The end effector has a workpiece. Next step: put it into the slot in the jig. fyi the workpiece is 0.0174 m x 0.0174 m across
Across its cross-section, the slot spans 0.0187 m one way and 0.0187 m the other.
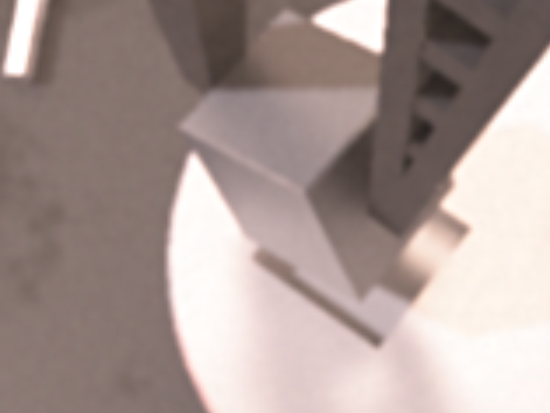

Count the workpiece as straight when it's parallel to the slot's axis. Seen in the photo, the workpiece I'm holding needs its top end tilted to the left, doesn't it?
No

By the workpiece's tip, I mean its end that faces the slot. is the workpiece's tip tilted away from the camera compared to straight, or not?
no

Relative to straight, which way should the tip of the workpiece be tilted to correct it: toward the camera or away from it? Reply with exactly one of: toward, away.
away

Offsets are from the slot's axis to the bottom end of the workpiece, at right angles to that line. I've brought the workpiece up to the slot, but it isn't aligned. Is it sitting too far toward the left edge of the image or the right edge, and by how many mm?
The left edge, 1.1 mm

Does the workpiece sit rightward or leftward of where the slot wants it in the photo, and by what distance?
Leftward, 1.1 mm
